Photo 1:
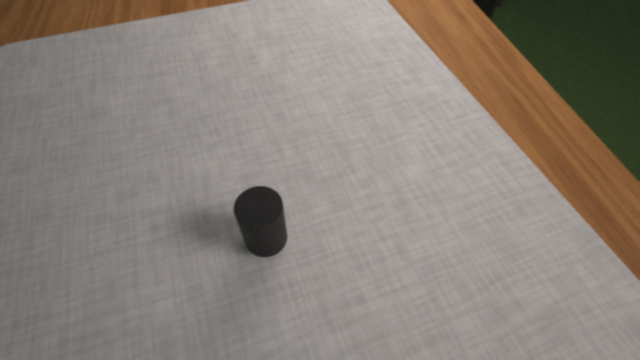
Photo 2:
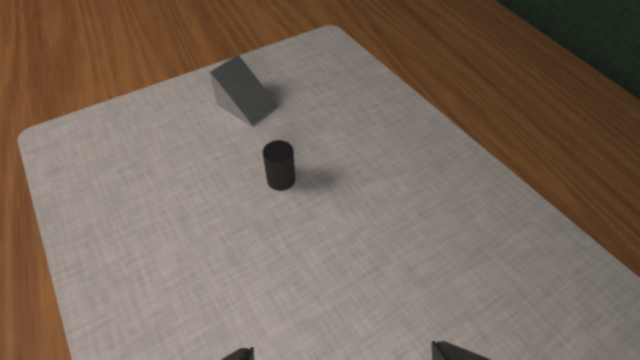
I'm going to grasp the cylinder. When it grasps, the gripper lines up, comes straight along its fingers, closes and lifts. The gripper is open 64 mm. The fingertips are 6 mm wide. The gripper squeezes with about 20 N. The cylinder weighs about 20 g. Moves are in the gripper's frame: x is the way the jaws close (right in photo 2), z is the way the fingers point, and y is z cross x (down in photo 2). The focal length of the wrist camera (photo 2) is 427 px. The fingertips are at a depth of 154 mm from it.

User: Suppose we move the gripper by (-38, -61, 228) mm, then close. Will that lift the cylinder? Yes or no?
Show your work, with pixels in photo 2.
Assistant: Open fingertips: (243, 180) and (315, 178)
Their height above the table: 14 mm
Way in: clear.
The fingers overlap it by 7 mm from their tips.
They meet a corner or a slope.
That's too steep for friction to hold.
Answer: No

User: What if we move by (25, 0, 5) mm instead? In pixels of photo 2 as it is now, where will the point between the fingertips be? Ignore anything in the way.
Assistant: (408, 344)

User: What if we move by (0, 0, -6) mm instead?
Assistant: (343, 359)

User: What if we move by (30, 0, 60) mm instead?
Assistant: (394, 300)
